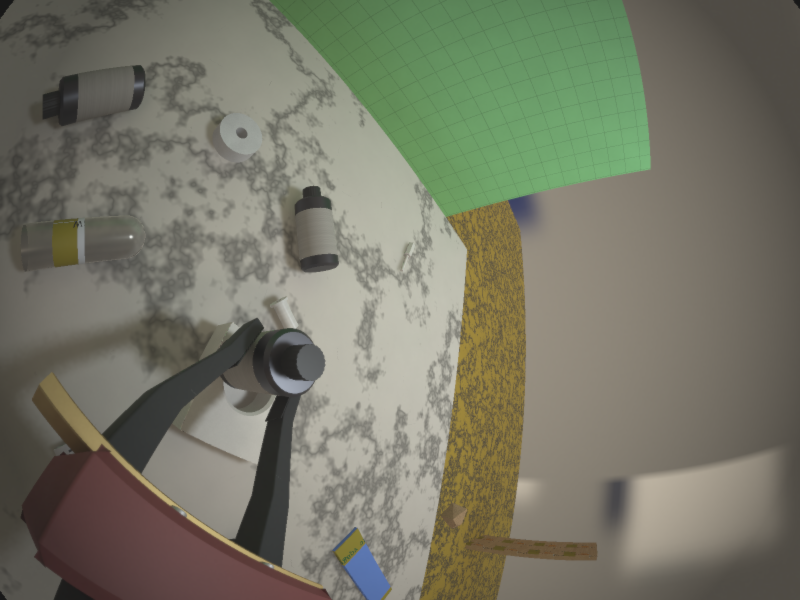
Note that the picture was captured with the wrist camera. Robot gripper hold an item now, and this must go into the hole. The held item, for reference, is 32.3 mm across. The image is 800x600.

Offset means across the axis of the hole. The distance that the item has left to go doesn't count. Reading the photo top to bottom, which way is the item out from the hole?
Toward the top
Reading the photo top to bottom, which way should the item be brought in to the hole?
Toward the bottom
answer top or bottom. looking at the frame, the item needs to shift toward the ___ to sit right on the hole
bottom
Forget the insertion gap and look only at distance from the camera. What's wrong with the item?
Too close to the camera.
